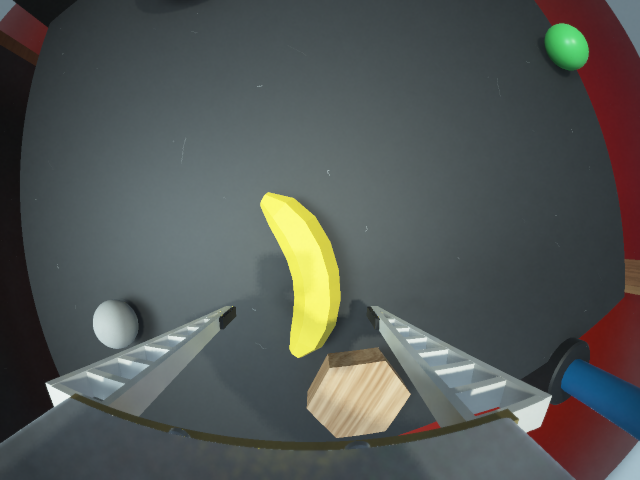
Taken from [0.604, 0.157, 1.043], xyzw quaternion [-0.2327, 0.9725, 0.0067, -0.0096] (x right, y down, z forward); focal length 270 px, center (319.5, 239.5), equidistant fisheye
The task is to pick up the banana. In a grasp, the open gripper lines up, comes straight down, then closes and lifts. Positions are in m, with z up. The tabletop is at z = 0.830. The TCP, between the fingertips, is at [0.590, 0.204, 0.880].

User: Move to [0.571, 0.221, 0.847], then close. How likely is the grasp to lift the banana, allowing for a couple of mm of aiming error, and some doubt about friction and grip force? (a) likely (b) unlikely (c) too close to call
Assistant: c

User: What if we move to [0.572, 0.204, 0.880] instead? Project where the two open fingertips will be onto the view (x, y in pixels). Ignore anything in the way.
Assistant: [260, 324] and [390, 322]

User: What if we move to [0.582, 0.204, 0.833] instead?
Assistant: [261, 300] and [364, 299]

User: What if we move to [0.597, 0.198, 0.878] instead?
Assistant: [231, 298] and [361, 298]

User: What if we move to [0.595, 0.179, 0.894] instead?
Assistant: [238, 277] and [383, 276]
